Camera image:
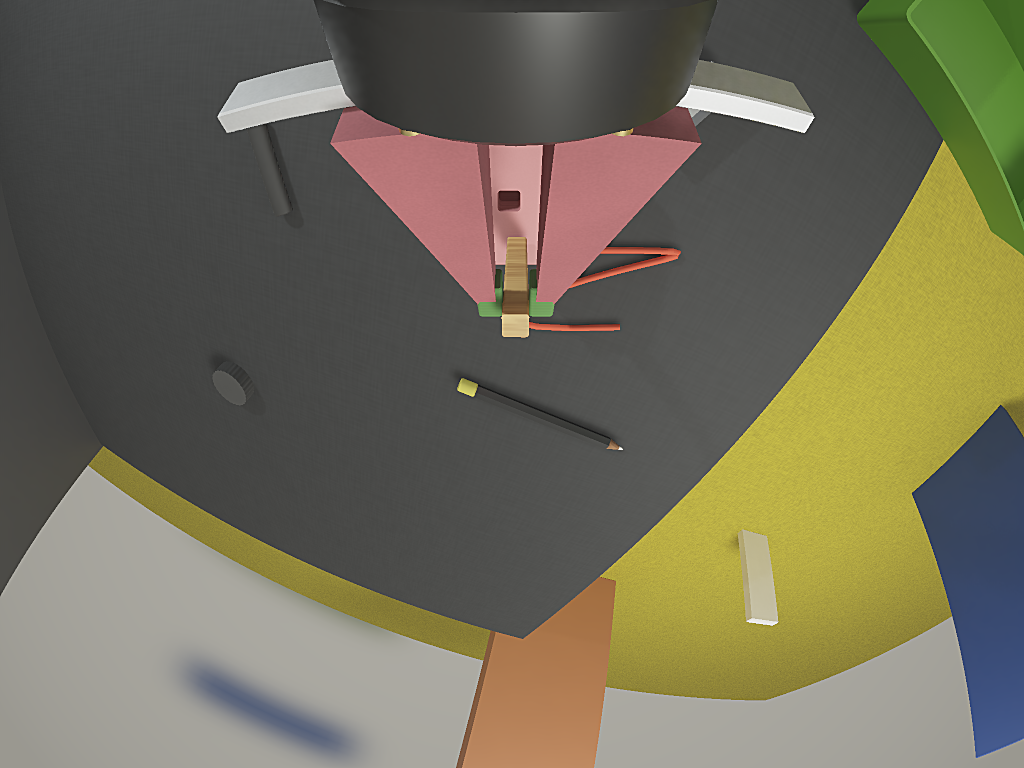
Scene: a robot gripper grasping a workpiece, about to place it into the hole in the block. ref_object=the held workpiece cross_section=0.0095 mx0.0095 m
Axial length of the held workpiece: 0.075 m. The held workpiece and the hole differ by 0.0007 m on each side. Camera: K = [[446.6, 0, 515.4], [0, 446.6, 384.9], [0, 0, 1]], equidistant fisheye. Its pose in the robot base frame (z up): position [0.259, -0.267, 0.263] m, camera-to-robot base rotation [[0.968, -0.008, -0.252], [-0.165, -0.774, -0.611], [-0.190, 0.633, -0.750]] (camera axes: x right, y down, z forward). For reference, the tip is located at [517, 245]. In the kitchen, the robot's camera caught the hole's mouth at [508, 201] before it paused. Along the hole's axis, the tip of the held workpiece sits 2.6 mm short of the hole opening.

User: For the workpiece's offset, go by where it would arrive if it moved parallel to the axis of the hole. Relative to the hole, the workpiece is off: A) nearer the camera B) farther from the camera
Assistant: B
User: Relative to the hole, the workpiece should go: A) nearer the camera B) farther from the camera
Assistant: A
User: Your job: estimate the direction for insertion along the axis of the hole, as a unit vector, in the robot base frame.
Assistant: [-0.18, 0.03, -0.98]
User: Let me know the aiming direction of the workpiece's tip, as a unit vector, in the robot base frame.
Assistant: [-0.18, 0.03, -0.98]
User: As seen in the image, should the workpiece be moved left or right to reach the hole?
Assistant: Left
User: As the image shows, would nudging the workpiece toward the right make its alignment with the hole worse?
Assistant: Yes
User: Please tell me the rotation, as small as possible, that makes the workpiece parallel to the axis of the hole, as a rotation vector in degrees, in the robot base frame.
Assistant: [0, 0, 0]
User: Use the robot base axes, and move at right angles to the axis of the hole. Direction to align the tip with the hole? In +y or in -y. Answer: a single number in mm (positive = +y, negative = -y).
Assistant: +23
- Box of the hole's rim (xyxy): [497, 190, 520, 211]
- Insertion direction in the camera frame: [0.00, -0.64, 0.76]
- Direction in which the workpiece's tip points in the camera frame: [0.01, -0.64, 0.77]
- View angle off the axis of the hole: 17 deg
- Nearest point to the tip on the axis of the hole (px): [508, 202]
